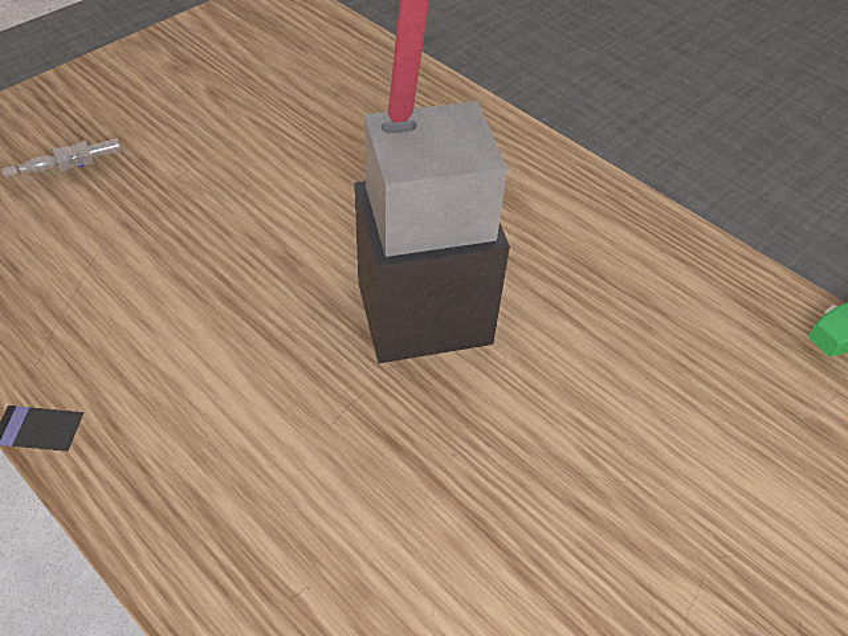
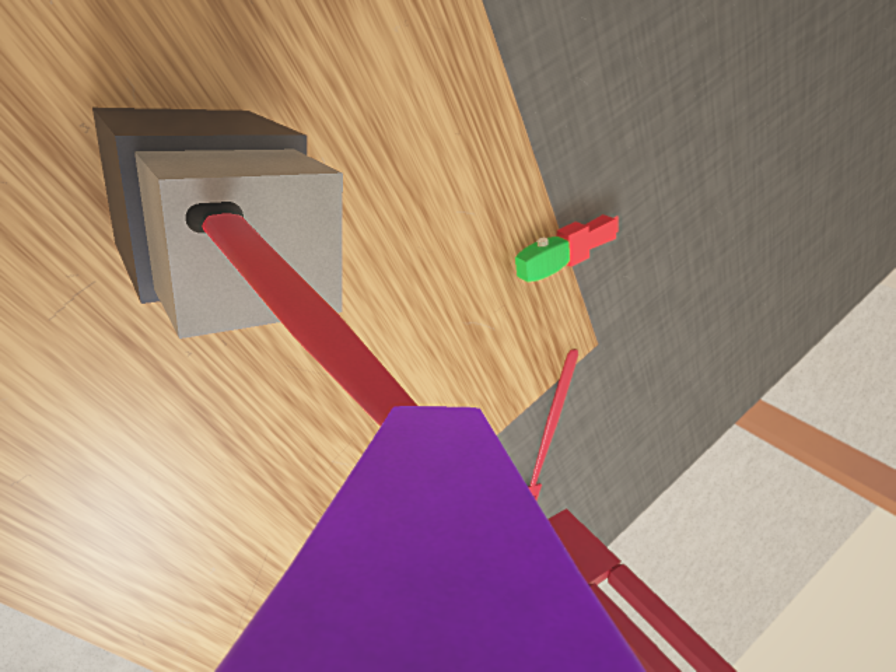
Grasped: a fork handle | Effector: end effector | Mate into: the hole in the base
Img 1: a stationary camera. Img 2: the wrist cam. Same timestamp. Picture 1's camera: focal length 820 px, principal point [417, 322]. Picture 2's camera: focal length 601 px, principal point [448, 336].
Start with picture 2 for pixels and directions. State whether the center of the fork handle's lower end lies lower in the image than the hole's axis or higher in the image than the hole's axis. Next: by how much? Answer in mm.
higher, 0.4 mm
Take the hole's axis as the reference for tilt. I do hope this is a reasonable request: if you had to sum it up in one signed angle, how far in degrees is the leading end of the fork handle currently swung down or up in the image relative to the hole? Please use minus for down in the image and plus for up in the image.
+6°
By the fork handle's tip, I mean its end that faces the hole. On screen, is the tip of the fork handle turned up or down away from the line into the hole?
up
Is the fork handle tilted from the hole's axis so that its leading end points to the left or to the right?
left
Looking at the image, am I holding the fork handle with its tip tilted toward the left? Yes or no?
Yes
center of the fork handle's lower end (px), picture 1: [399, 120]
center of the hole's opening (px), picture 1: [398, 126]
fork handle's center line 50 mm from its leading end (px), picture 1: [412, 14]
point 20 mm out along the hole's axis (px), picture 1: [399, 84]
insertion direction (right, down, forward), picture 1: [-0.03, 0.63, 0.78]
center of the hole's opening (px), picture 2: [215, 217]
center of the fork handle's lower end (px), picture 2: [218, 218]
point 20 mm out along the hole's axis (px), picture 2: [235, 238]
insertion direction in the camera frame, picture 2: [-0.54, -0.40, 0.74]
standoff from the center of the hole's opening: 2.7 mm
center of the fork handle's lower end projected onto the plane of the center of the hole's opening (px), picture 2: [216, 215]
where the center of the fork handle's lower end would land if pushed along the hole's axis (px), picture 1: [399, 125]
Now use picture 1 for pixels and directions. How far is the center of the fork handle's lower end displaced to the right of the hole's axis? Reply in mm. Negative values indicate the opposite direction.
0.2
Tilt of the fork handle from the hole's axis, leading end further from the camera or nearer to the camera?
further
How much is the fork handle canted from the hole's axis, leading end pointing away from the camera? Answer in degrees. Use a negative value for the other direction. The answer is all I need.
5
